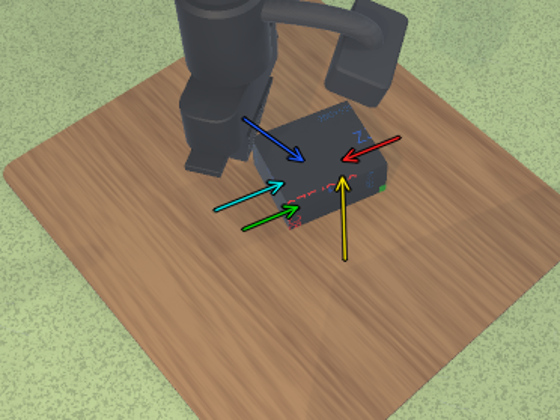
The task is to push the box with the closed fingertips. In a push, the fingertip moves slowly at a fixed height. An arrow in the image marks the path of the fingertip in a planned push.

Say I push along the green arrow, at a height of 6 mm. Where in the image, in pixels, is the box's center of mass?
(319, 163)

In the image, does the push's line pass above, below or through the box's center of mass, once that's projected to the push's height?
Below it

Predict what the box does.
It slides, and turns counterclockwise by about 15° (seen from above).
